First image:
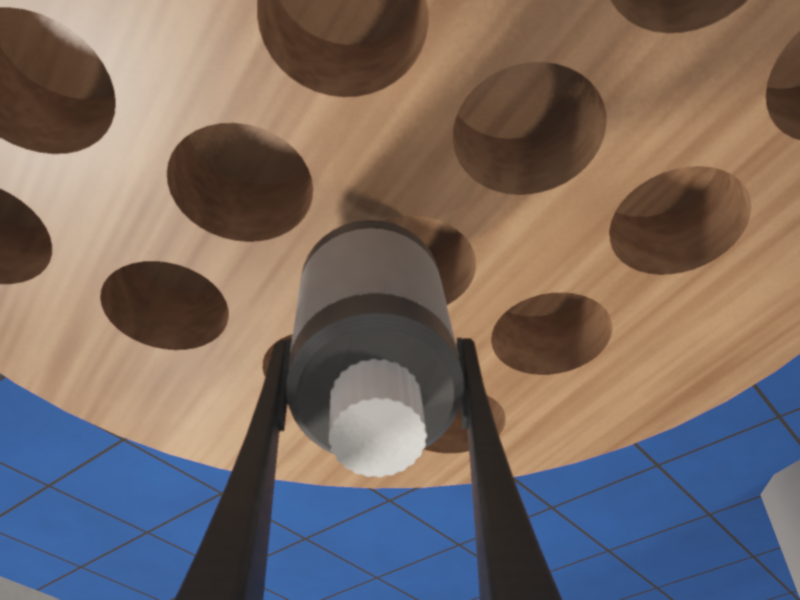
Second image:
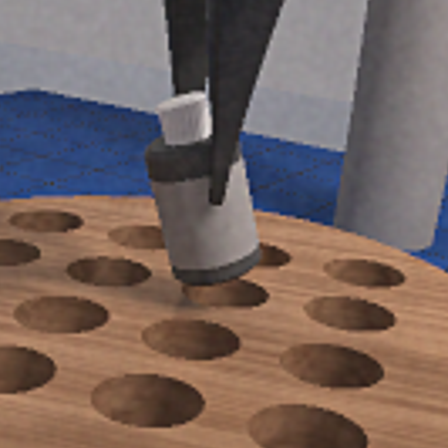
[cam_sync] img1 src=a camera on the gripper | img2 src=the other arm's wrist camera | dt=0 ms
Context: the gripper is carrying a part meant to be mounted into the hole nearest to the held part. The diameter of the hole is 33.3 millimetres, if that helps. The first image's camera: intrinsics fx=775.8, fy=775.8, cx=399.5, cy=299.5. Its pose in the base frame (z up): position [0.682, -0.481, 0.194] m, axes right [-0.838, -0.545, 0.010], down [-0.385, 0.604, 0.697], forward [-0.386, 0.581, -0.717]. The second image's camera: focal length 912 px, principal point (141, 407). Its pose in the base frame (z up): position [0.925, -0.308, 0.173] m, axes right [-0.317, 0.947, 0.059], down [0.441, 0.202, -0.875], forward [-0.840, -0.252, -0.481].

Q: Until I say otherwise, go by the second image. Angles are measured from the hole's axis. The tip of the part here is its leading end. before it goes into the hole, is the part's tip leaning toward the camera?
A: no
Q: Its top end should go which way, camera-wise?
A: Away from the camera.
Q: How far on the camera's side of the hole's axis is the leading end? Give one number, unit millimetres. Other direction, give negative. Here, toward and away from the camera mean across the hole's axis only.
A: +11.8
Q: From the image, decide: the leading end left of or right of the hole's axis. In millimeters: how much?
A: 3.5 mm left
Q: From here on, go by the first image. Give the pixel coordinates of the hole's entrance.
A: (410, 267)
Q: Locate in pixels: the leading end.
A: (370, 281)
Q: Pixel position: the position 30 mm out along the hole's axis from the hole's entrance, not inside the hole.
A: (412, 356)
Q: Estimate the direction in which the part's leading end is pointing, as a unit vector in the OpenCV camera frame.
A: [-0.05, -0.45, 0.89]
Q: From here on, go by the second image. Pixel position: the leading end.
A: (217, 268)
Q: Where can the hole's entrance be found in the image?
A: (224, 291)
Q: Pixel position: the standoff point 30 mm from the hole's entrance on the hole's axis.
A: (233, 213)
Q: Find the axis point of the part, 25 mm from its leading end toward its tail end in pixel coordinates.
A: (203, 202)
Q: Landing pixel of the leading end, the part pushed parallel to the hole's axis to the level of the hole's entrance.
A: (214, 302)
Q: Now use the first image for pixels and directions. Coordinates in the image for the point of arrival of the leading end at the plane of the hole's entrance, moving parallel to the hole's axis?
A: (371, 245)
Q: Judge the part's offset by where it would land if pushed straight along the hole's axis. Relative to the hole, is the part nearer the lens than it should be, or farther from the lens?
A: Nearer
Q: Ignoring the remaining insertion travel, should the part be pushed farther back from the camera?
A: Yes.
